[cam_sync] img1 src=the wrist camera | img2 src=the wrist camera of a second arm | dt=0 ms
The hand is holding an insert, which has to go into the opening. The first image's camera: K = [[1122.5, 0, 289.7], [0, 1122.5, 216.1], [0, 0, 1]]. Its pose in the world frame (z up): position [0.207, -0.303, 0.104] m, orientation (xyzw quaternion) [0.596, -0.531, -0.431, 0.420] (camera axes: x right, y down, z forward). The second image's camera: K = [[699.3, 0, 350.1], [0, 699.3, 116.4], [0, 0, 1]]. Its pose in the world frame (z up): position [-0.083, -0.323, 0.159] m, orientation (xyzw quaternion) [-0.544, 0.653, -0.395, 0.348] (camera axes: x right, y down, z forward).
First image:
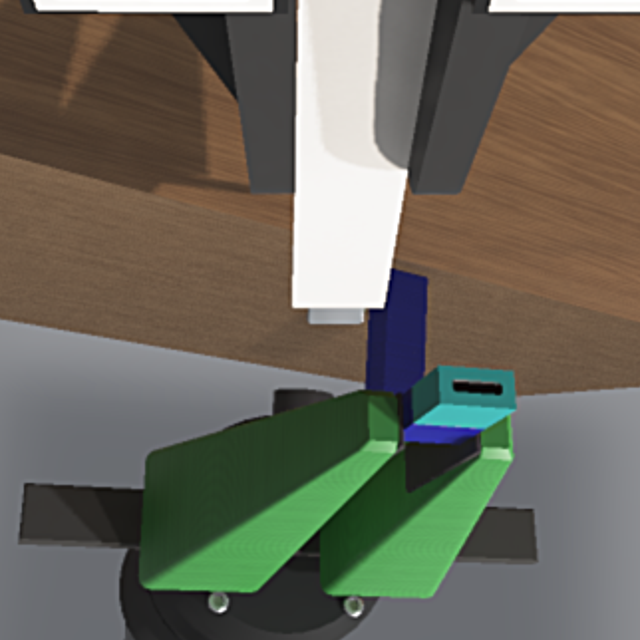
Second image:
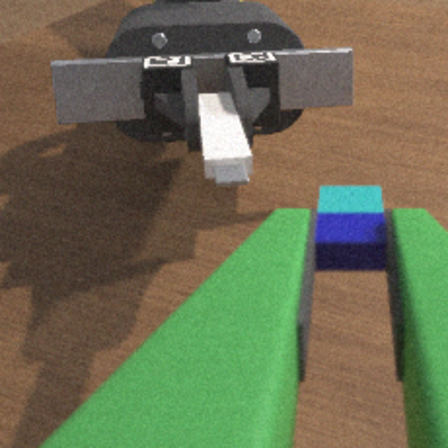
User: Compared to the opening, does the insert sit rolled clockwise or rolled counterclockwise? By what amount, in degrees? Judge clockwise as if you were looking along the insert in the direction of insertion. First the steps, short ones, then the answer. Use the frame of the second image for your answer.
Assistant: Across its tip, its midline runs from (215, 185) to (249, 182)
Matched to the opening, that would run from (215, 185) to (249, 182)
So it's rolled about 0°
Answer: 0 degrees
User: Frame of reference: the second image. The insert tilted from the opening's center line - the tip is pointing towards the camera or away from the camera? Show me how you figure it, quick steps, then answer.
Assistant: Tip at (232, 183)
50 mm back along its center line: (219, 122)
If it were straight, that would be at (259, 118)
The difference has a component of 11.0 px away from the camera
At about 3.2 px/mm, that's 11.0 / 3.2 = 3.4 mm
Its back end leans asin(3.4 / 50) = 4° that way, so its tip points towards the camera
Answer: Towards
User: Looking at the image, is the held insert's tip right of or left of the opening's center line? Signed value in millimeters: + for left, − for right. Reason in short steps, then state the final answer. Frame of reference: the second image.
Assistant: Tip at (232, 183), opening at (350, 199)
Gap along the axis ≈ 15.9 mm
Pushed straight in, it lands at (220, 213)
Its miss has a component of 124.7 px left
Scale that way ≈ 4.87 px/mm
Offset = 124.7 / 4.87 = 25.6 mm
Answer: 25.6
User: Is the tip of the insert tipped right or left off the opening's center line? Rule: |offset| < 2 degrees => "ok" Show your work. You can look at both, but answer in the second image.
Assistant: Tip at (232, 183)
50 mm back along its center line: (219, 122)
If it were straight, that would be at (259, 118)
The difference has a component of 38.6 px left
At about 3.41 px/mm, that's 38.6 / 3.41 = 11.3 mm
Its back end leans asin(11.3 / 50) = 13° that way, so its tip points right
Answer: Right
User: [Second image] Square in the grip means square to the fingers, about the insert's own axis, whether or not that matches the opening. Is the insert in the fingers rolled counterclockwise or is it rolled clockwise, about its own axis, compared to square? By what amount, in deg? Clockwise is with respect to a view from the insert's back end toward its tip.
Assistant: 0 degrees
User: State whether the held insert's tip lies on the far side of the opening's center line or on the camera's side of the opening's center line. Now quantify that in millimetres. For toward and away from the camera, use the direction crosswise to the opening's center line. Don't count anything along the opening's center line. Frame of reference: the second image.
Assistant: Far side, 8.9 mm
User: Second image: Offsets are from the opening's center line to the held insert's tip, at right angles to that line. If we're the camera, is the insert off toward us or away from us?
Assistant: away from us
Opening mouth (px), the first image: (477, 387)
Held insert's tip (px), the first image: (335, 319)
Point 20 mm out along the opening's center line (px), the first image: (533, 348)
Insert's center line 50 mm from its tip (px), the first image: (352, 138)
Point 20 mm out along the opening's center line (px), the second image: (350, 164)
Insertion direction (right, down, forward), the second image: [0.00, 0.30, -0.95]
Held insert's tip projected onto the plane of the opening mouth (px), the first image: (306, 354)
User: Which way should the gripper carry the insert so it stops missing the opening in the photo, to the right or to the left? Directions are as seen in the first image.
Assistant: It should carry it to the right.
